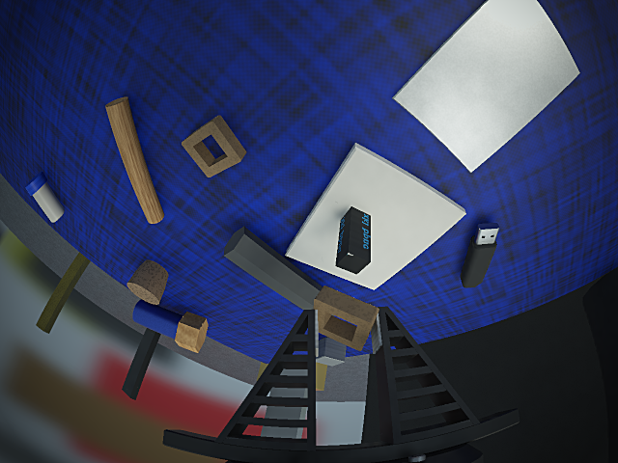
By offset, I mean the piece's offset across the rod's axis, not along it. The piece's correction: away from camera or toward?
Toward the camera.
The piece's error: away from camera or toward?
Away from the camera.
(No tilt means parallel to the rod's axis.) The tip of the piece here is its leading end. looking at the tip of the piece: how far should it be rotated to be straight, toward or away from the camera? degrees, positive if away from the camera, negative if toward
-9°
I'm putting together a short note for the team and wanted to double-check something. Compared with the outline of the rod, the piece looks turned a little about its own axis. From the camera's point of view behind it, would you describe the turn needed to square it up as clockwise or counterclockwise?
Clockwise
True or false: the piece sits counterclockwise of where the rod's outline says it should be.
True.
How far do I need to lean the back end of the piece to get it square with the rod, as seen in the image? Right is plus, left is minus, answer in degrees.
20°
